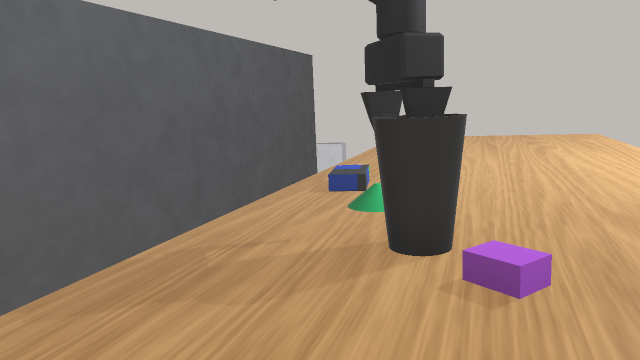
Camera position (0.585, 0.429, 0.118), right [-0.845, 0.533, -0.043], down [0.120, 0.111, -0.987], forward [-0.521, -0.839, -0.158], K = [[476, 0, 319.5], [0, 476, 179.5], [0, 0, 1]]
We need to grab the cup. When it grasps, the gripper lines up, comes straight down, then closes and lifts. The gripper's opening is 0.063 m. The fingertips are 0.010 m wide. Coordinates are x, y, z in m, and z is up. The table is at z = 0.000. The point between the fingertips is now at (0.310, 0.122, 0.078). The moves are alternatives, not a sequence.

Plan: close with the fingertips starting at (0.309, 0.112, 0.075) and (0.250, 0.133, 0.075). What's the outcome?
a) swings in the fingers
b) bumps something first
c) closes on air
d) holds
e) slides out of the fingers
b

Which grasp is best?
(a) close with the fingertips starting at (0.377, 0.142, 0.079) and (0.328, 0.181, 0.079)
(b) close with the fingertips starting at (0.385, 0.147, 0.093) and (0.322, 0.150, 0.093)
(b)

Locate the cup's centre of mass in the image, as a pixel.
(419, 184)

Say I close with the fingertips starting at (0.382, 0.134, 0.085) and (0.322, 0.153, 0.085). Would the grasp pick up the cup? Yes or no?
Yes

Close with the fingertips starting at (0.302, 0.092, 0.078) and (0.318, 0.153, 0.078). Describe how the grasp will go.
It's held firmly, and lifts cleanly.

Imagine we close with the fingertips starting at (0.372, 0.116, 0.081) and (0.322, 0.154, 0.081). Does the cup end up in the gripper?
Yes
